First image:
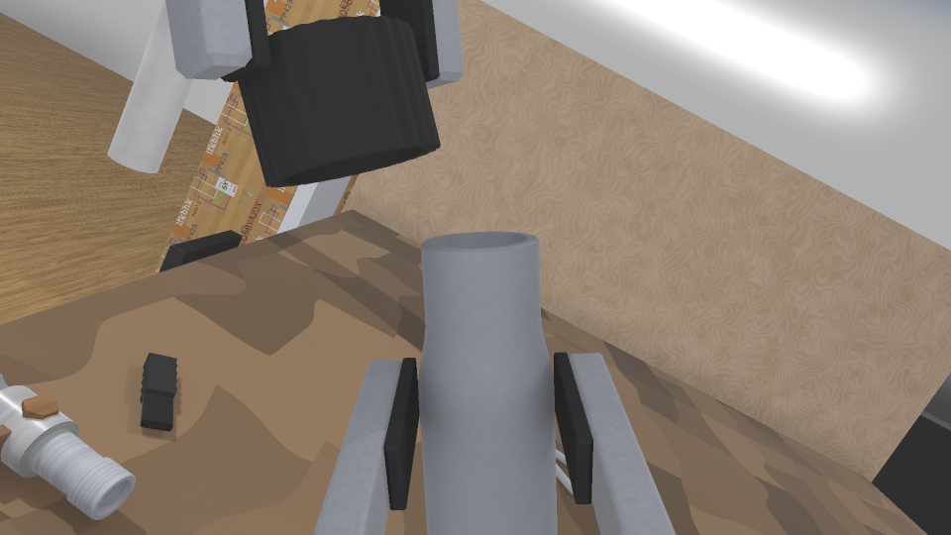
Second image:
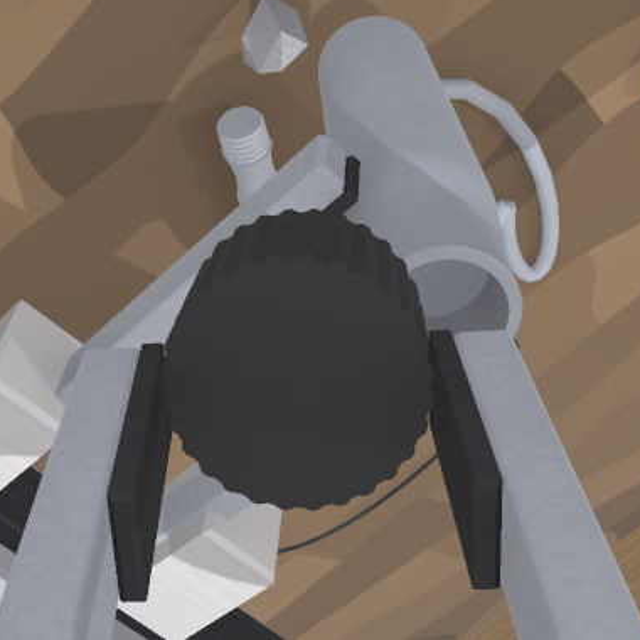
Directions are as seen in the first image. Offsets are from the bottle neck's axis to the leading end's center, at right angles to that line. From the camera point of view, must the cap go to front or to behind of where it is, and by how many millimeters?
To behind, 4.9 mm

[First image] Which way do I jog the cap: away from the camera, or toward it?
away

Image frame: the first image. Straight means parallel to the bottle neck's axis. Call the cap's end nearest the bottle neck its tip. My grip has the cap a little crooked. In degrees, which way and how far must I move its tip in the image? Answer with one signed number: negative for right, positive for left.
11°

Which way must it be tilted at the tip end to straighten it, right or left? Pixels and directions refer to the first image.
left

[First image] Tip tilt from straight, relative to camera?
6° toward the camera.

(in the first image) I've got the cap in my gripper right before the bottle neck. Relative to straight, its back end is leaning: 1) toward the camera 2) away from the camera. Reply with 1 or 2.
2

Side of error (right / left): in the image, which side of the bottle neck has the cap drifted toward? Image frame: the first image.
Left
